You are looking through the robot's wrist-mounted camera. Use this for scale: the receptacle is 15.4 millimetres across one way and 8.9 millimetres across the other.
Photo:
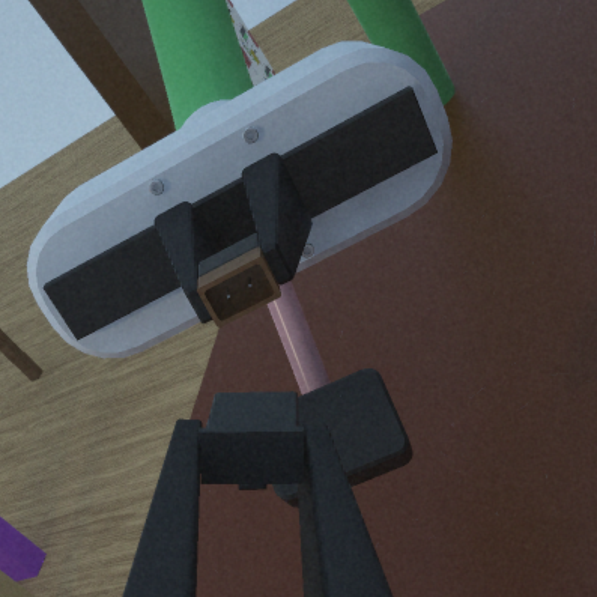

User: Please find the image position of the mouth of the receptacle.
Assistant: (239, 293)
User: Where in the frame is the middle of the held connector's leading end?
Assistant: (256, 413)
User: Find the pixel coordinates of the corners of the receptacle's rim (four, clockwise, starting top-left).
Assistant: (203, 291), (259, 262), (275, 294), (220, 322)
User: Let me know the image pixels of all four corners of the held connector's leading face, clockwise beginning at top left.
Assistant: (214, 392), (298, 390), (298, 434), (216, 436)
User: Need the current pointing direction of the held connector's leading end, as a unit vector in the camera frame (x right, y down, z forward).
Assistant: [0.08, -0.36, 0.93]
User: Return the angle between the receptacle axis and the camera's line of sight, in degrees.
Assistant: 18
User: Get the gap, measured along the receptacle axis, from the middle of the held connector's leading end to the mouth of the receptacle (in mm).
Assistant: 61.2
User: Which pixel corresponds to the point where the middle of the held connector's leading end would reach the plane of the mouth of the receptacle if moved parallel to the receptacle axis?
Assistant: (245, 303)
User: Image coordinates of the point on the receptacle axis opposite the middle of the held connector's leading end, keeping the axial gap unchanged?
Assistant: (248, 400)
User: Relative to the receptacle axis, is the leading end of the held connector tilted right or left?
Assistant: right
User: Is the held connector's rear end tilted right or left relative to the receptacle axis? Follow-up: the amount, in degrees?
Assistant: 4° left
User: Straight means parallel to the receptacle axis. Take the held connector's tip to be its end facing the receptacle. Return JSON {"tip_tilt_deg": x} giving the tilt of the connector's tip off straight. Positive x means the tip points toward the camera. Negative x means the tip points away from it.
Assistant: {"tip_tilt_deg": -6}
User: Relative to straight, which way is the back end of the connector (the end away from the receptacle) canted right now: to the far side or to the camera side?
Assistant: Camera side
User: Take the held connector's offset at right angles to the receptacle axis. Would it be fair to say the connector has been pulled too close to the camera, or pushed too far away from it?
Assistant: pushed
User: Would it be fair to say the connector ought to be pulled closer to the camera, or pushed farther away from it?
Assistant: pulled
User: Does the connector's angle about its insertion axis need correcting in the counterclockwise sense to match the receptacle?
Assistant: Yes.
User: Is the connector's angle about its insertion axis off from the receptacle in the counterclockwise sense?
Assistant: No.
